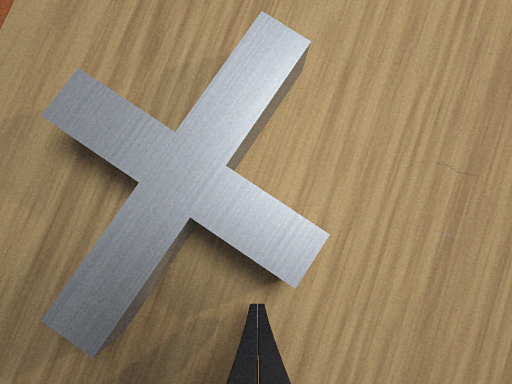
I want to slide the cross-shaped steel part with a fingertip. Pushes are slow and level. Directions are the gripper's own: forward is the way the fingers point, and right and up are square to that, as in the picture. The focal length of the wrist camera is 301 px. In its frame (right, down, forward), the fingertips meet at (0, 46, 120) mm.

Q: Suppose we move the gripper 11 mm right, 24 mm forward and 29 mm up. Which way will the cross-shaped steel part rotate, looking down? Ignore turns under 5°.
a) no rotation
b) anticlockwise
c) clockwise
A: b
